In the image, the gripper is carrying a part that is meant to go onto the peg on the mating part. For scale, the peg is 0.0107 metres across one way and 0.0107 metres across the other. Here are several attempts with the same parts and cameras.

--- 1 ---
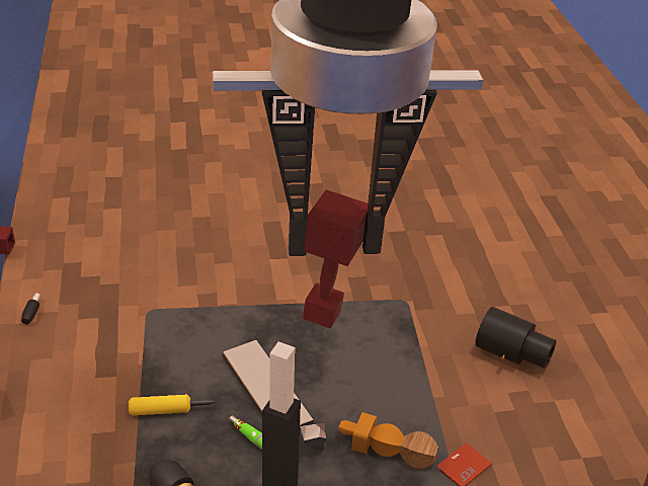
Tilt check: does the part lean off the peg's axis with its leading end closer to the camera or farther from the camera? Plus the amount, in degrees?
closer, 1°
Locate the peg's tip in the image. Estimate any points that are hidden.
x=282, y=350
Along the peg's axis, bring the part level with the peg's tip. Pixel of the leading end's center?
x=321, y=324

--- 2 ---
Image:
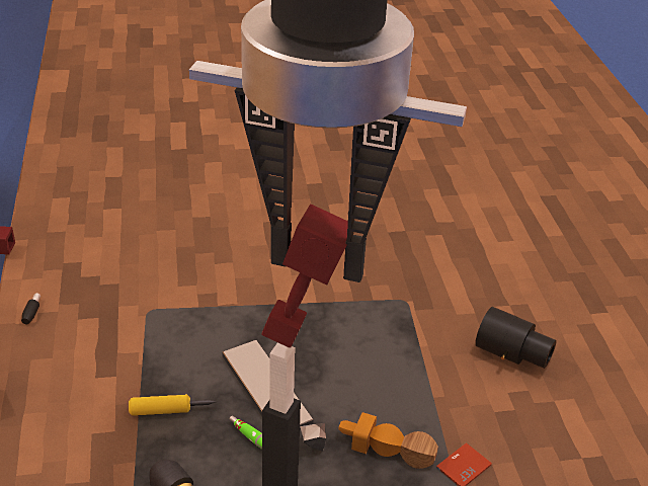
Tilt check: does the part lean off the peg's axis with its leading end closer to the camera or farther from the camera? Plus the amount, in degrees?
closer, 4°
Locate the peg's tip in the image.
x=282, y=350
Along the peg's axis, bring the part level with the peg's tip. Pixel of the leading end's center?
x=279, y=350

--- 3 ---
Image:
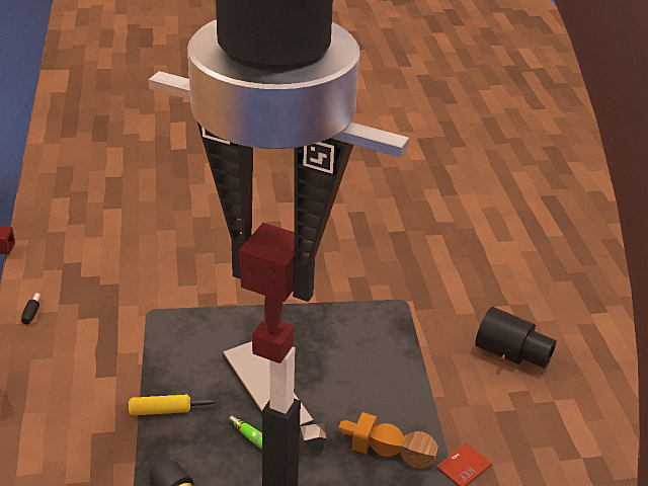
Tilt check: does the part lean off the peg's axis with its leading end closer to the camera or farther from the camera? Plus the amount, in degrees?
0°
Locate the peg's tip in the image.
x=282, y=350
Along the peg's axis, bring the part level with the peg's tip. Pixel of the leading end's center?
x=273, y=351

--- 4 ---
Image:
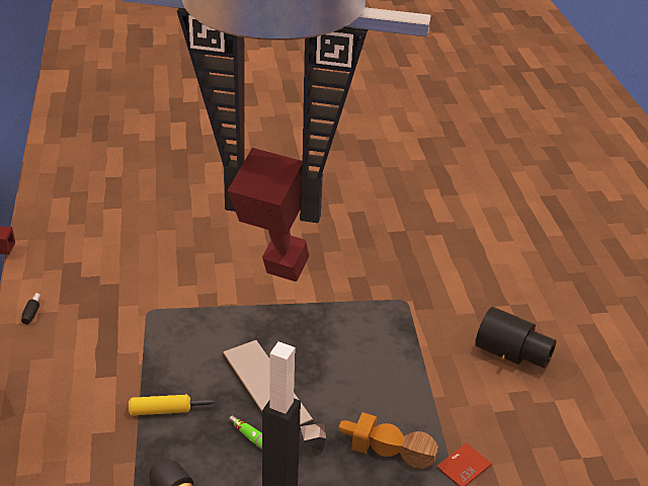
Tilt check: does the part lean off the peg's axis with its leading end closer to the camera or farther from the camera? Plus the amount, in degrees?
farther, 18°
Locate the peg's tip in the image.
x=282, y=350
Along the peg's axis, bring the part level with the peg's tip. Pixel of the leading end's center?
x=286, y=345

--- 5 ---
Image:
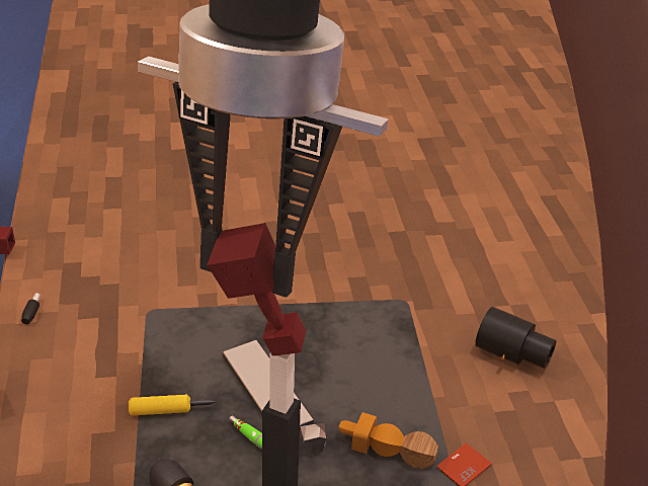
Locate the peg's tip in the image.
x=282, y=350
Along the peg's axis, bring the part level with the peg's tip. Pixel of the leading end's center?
x=289, y=350

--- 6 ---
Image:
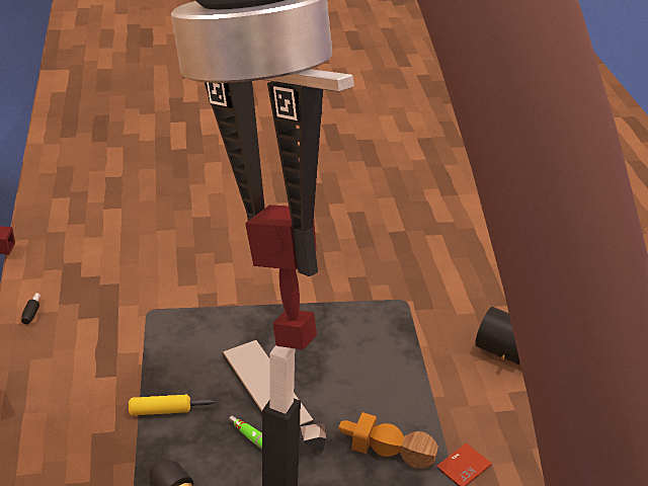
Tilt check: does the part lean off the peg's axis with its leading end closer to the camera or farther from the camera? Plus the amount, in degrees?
closer, 16°
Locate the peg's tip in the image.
x=282, y=350
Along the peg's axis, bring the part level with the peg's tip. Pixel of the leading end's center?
x=296, y=350

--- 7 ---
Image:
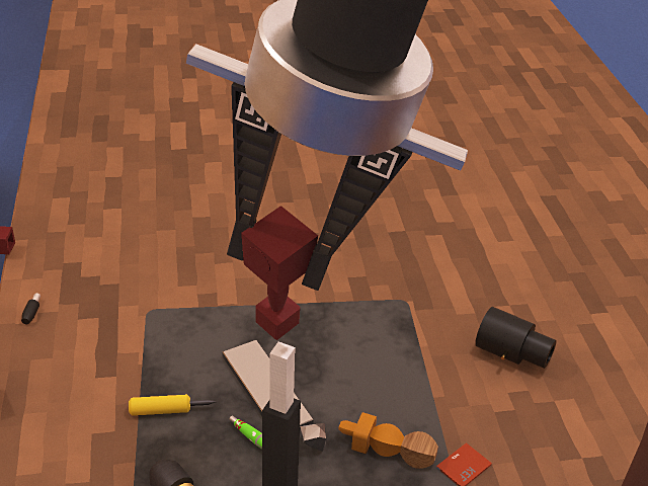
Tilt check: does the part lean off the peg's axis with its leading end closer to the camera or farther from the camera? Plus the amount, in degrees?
farther, 12°
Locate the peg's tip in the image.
x=282, y=350
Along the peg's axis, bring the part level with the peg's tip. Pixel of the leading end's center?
x=277, y=345

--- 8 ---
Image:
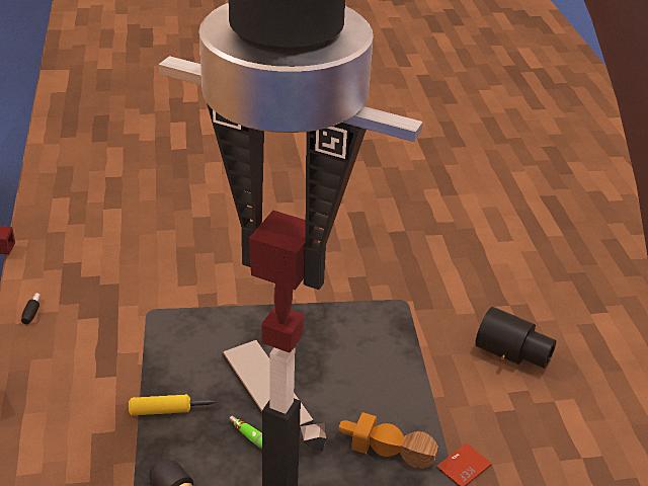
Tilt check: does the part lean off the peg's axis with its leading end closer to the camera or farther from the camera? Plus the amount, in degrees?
0°
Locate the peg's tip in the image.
x=282, y=350
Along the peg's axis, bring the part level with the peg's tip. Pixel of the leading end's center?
x=282, y=350
